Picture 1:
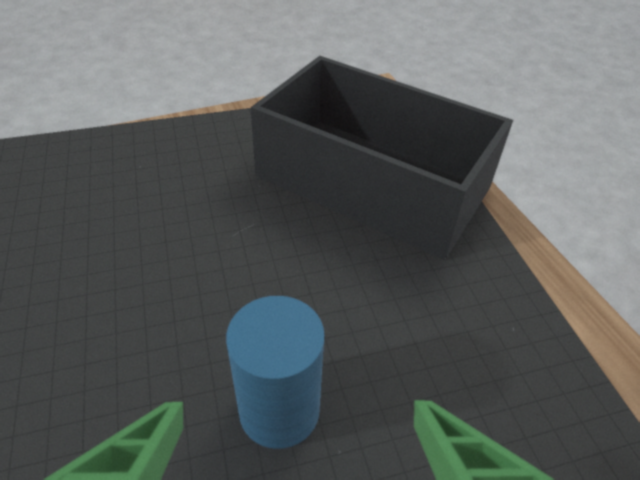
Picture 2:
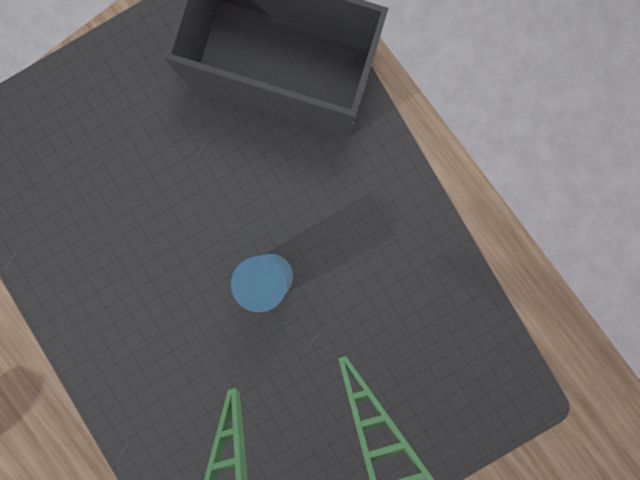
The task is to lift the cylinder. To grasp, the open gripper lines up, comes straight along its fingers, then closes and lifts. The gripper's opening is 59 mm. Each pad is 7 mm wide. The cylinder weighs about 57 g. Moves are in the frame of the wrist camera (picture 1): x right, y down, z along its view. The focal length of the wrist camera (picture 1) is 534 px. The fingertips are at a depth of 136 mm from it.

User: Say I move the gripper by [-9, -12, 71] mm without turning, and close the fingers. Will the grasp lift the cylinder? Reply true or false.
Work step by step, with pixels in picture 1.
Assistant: Open fingertips: [208, 324] and [360, 324]
Their height above the table: 58 mm
Way in: clear.
The fingers overlap it by 9 mm from their tips.
Width at the pads: 36 mm
Once gripped, the pads press on it head-on.
Weight: about 57 g
Center of mass: [277, 375]
The pads can hold that.
Answer: true

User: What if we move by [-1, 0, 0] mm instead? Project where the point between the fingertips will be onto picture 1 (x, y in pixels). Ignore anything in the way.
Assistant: [296, 414]

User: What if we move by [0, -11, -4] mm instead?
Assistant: [298, 376]

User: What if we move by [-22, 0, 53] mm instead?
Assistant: [244, 365]
